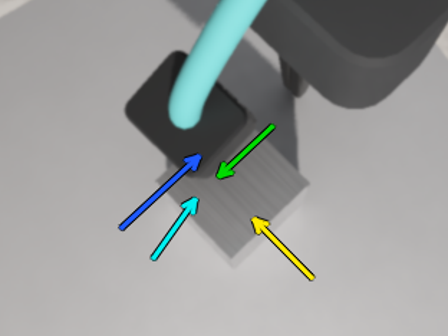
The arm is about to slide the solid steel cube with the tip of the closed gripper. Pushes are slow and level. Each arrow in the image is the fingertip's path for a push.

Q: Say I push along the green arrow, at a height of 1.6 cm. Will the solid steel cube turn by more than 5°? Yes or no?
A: Yes
